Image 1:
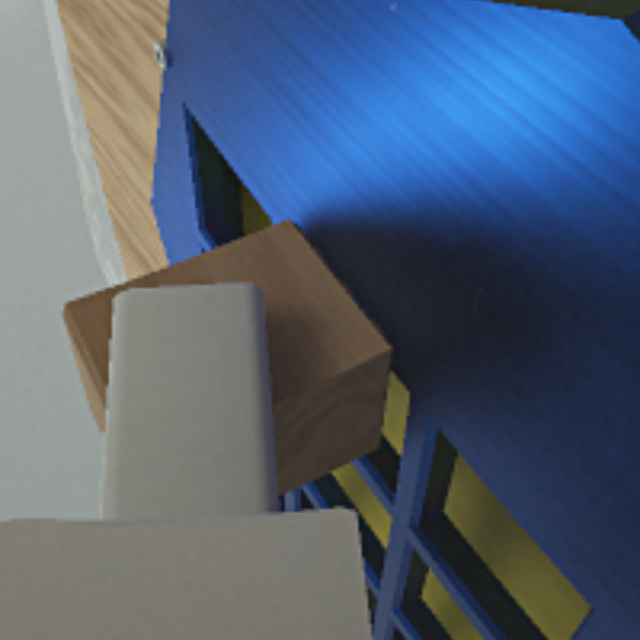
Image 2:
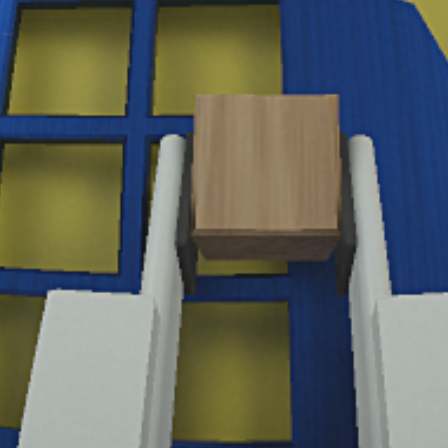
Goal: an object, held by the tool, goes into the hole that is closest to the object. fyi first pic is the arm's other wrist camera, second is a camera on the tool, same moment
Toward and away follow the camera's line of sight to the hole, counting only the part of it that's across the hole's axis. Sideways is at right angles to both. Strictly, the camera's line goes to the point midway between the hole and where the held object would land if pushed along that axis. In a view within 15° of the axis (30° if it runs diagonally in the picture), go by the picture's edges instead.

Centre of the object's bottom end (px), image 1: (341, 334)
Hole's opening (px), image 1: (340, 377)
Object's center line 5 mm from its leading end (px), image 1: (305, 350)
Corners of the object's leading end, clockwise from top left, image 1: (298, 225), (393, 344), (381, 437), (299, 325)
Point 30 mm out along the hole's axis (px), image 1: (124, 468)
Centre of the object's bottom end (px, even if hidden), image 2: (266, 203)
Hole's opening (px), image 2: (215, 204)
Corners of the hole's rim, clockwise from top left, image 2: (148, 138), (284, 136), (288, 272), (144, 272)
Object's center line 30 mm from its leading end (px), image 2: (266, 162)
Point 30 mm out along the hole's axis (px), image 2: (203, 163)
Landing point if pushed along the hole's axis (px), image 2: (266, 203)
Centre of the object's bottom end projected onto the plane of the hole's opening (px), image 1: (342, 333)
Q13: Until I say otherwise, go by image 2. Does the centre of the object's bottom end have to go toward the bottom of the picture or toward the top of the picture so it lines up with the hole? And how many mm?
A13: 0 mm
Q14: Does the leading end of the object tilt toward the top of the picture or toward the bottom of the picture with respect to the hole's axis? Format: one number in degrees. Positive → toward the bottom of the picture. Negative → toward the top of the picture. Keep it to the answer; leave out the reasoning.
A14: 0
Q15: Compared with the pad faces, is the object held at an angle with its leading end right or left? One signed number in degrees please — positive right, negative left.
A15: 0
